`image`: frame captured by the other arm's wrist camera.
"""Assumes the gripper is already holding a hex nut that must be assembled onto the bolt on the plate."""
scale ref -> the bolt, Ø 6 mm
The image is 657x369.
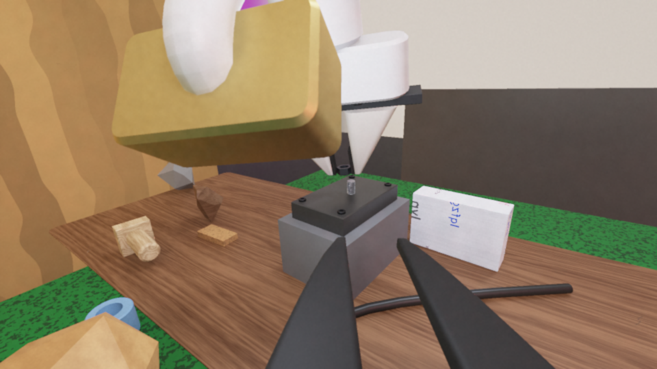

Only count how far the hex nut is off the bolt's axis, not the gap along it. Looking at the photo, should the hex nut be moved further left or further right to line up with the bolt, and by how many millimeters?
Further right, 4.3 mm
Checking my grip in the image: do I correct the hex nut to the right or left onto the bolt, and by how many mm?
Right, 4.3 mm
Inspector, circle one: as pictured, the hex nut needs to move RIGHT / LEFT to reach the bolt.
Right
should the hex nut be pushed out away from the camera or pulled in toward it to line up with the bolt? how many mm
pulled in toward the camera, 3.5 mm
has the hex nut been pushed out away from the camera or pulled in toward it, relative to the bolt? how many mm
pushed out away from the camera, 3.5 mm
